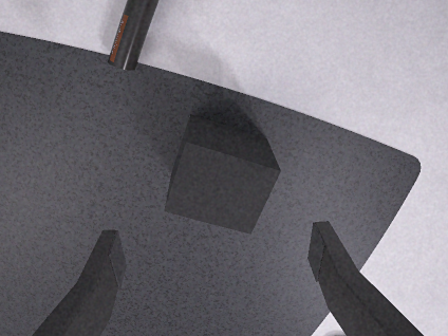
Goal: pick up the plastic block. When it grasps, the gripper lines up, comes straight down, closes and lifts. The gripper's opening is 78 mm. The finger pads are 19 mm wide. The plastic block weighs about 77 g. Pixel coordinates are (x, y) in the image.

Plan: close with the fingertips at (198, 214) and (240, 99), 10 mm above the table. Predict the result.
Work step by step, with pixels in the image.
Way in: clear.
The fingers overlap it by 33 mm from their tips.
Width at the pads: 40 mm
Once gripped, the pads press on it head-on.
Weight: about 77 g
Center of mass: (219, 172), 1 mm horizontally from the middle of where it's gripped
The pads can hold that.
Answer: It's held firmly, and lifts cleanly.
